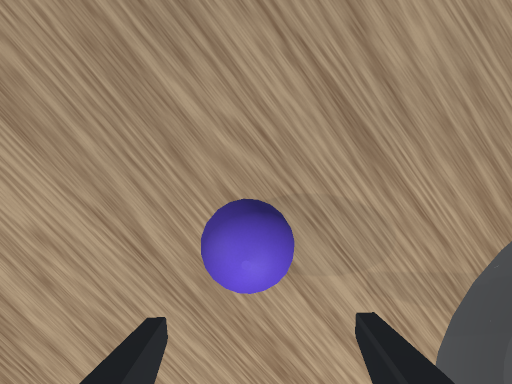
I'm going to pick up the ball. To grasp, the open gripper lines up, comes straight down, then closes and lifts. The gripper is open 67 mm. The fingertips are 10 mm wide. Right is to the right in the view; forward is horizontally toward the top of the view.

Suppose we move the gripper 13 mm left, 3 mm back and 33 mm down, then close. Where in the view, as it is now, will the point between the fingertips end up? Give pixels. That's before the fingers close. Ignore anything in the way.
[230, 287]

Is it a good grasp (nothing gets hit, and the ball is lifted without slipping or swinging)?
No
